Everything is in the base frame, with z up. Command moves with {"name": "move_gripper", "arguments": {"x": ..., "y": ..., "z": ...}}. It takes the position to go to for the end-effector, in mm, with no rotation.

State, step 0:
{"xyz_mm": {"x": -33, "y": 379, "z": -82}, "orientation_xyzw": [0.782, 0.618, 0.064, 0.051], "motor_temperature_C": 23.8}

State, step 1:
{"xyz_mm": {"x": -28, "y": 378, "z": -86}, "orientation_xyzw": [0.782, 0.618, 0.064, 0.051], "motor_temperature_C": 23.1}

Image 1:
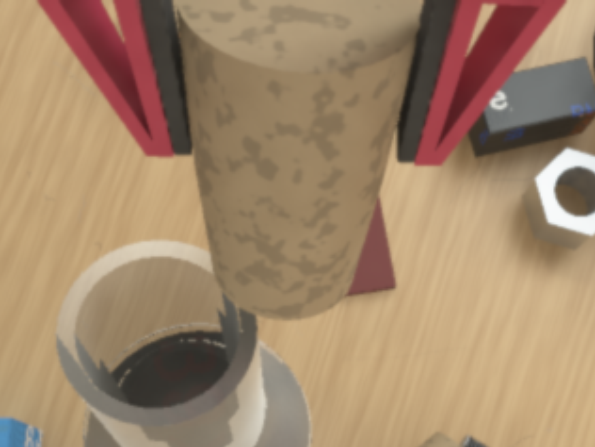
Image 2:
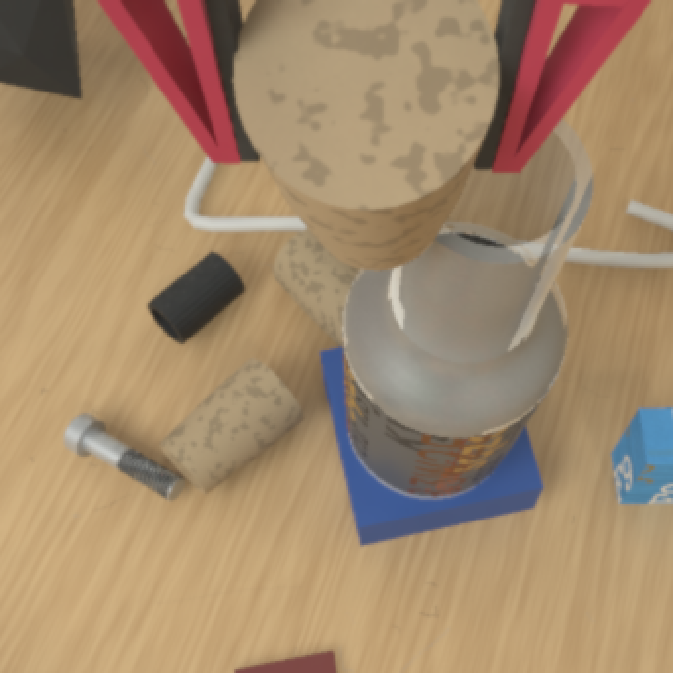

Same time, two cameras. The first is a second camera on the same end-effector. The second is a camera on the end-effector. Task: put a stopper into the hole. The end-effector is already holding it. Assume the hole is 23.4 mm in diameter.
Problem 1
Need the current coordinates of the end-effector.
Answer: {"x": -28, "y": 378, "z": -86}
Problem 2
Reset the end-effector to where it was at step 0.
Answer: {"name": "move_gripper", "arguments": {"x": -33, "y": 379, "z": -82}}
